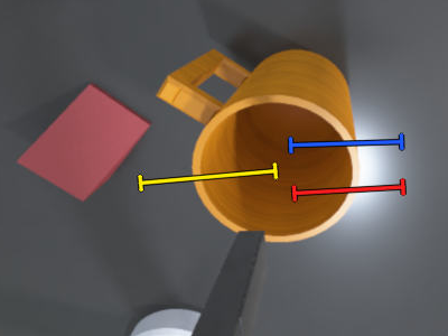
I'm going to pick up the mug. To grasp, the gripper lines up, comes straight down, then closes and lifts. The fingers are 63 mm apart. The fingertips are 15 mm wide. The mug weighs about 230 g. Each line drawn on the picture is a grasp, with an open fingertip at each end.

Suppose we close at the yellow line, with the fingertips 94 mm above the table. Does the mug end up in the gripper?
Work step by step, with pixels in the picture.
Open fingertips: [140, 183] and [275, 171]
Way in: clear.
The fingers overlap it by 2 mm from their tips.
Width at the pads: 4 mm
Once gripped, the pads press on it about 5° from head-on.
Weight: about 230 g
Center of mass: [282, 119], 32 mm horizontally from the middle of where it's gripped
The pads can hold that.
Answer: Yes.
